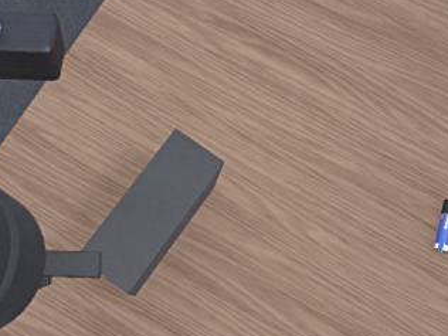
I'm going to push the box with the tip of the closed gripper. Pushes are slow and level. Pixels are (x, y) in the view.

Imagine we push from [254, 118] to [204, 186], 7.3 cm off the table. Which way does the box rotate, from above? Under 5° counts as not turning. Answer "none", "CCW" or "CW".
CW
